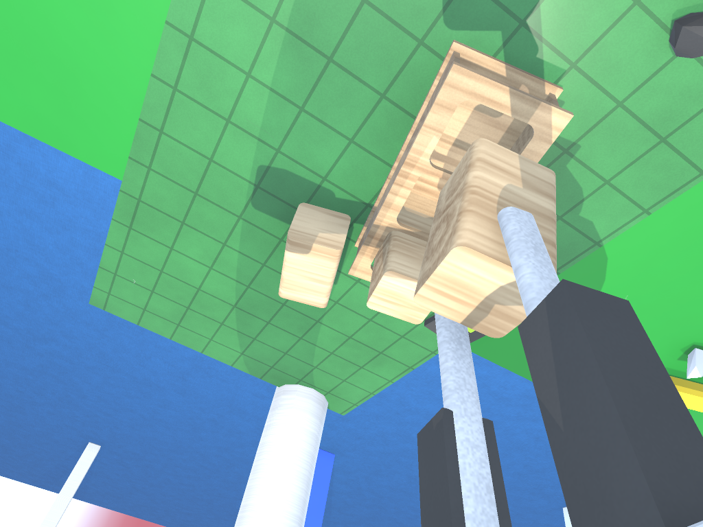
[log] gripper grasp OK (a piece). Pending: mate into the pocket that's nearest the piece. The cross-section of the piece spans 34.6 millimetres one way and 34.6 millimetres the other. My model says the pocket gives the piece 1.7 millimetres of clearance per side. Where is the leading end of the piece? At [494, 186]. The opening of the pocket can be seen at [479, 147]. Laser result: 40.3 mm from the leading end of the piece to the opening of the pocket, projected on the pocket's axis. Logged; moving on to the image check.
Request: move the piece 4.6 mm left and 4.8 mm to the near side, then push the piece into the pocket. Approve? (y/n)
No. That move goes the wrong way. Swing the piece's back end 8° right and 2° to the near side, pivoting on its leading end. Shift the piece 4.6 mm left and 4.8 mm to the far side. Then push it straight in.

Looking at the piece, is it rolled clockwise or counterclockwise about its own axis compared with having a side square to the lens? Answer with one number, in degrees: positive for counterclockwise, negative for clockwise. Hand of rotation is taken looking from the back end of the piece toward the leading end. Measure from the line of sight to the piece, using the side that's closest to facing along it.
-25
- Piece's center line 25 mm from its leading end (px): [488, 228]
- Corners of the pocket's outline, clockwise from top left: [462, 96], [539, 128], [493, 191], [425, 164]
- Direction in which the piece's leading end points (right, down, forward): [0.27, -0.72, 0.64]
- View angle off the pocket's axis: 30°
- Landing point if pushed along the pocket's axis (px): [488, 136]
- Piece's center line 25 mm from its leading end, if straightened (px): [498, 225]
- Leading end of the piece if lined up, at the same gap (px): [483, 197]
